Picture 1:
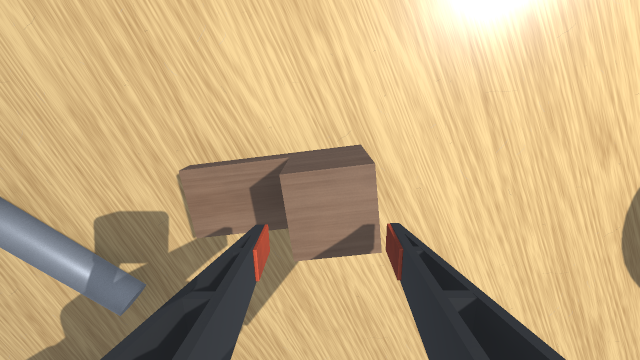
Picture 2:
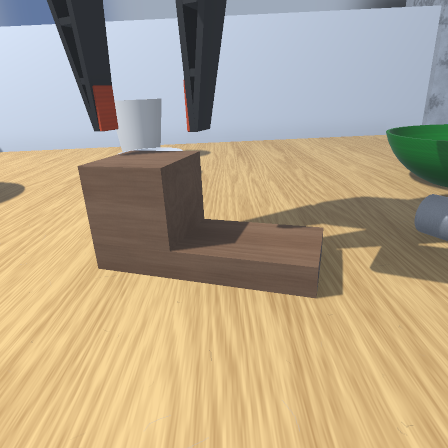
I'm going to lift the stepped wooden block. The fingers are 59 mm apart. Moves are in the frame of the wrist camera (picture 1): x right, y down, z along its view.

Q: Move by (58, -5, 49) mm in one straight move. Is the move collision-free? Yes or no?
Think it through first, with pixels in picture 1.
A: Path of the gripper's tip: (327, 237) to (411, 216)
Height above the table: 79 mm to 29 mm
After 24 mm, a finger hits the stepped wooden block at (306, 241).
Answer: No
